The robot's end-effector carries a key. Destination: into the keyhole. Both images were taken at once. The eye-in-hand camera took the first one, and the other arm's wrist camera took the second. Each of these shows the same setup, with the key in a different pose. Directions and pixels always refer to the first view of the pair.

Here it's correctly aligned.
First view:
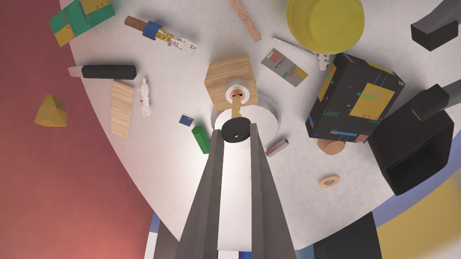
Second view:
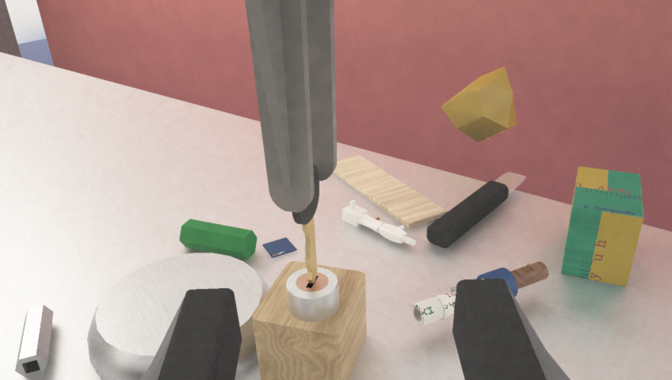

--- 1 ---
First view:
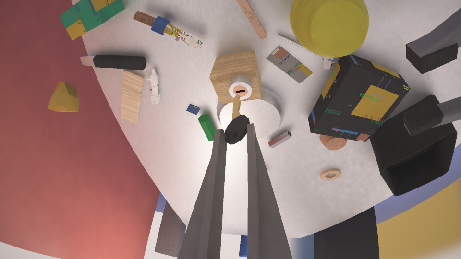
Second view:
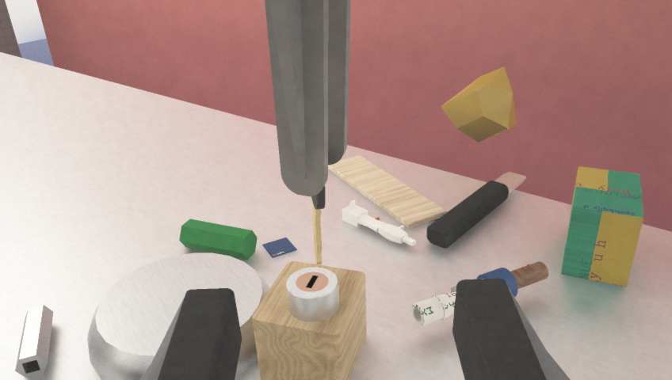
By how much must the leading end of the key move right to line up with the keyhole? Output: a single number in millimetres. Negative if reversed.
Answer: 2

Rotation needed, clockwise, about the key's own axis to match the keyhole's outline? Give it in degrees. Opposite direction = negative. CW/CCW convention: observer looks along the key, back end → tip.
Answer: 29

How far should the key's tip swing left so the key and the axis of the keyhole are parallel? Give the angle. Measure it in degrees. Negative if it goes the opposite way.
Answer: -4
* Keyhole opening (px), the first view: x=240, y=91
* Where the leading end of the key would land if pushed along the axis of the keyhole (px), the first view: x=238, y=89

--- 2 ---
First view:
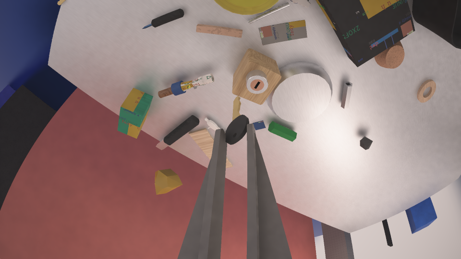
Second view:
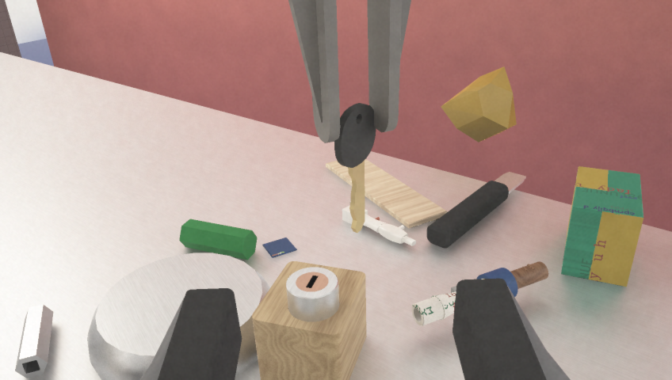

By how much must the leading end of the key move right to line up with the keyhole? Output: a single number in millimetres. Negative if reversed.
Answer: 21

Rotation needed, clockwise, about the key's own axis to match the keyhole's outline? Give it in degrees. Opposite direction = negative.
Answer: -18

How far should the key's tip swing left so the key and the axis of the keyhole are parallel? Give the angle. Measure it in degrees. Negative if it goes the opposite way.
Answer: 0
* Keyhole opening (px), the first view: x=257, y=85
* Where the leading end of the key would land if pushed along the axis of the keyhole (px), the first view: x=237, y=82

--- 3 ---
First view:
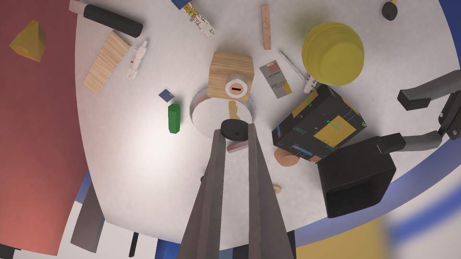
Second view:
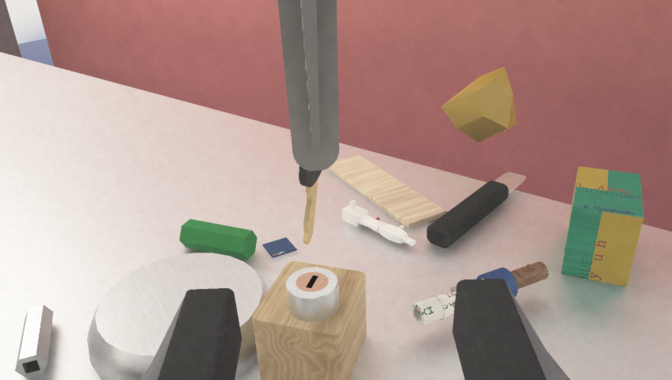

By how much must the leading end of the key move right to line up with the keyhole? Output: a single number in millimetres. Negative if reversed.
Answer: 3

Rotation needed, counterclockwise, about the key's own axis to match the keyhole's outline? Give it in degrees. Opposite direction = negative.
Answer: 1

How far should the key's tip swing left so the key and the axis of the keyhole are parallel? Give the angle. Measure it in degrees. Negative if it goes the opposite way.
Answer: -5
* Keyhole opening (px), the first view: x=236, y=89
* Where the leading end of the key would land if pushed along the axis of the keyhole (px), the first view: x=233, y=90
